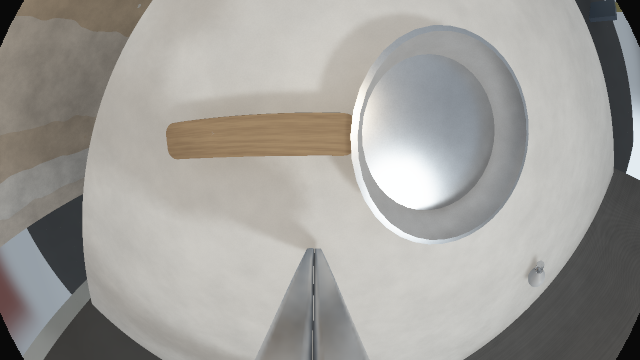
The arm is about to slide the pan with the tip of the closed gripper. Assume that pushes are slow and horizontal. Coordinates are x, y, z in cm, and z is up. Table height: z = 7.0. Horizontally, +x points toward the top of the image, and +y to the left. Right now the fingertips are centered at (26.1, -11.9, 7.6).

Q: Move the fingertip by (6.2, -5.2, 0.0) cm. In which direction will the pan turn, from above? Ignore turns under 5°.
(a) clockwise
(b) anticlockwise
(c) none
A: c

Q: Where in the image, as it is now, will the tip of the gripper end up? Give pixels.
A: (391, 173)

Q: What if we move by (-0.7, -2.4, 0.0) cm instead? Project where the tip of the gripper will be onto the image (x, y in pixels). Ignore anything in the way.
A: (344, 258)
